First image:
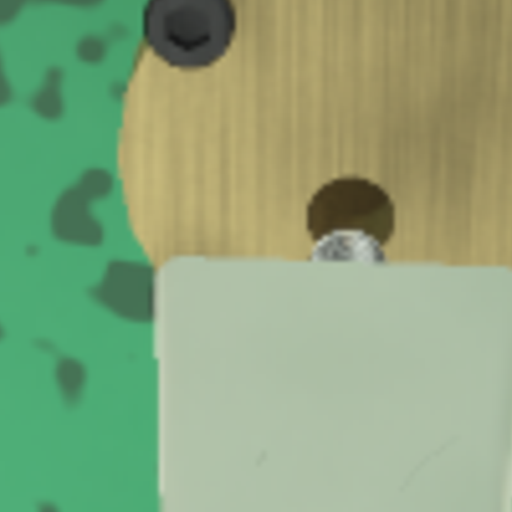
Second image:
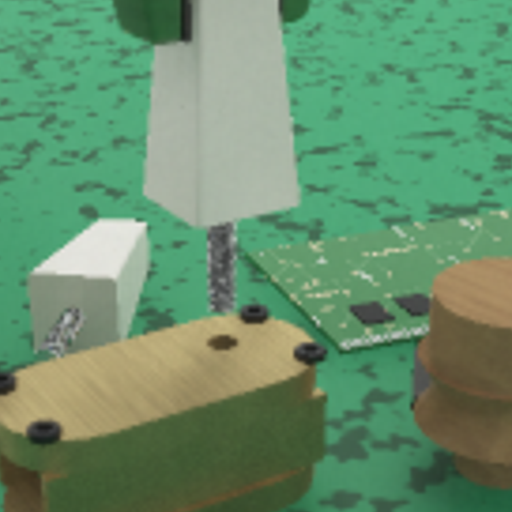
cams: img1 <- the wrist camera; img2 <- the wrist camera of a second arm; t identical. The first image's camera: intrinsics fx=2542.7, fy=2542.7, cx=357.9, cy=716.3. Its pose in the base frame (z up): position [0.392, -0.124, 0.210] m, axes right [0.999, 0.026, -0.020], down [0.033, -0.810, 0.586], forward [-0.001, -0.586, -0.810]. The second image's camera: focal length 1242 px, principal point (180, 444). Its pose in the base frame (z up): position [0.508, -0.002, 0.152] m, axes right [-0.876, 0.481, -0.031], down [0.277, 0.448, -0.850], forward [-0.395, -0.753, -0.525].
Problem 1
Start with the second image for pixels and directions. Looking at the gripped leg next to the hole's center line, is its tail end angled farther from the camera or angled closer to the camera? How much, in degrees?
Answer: 0.0°
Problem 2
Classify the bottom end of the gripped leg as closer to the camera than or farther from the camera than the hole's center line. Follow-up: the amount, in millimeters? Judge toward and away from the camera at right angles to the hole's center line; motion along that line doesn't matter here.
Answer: 0 mm
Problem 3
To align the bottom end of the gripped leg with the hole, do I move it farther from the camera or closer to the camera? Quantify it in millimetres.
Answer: 0 mm
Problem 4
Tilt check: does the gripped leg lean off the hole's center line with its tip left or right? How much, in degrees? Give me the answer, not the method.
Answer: 0.0°
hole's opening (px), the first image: (350, 218)
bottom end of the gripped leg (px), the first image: (348, 266)
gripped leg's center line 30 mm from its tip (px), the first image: (337, 474)
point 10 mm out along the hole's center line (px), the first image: (347, 277)
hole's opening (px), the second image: (222, 342)
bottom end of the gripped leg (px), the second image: (222, 307)
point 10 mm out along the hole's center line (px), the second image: (222, 299)
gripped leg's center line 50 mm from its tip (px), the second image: (218, 65)
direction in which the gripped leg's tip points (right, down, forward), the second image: [0.03, 0.85, 0.53]
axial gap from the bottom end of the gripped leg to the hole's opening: 8 mm
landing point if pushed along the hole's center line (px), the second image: (222, 342)
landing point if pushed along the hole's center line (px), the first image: (350, 218)
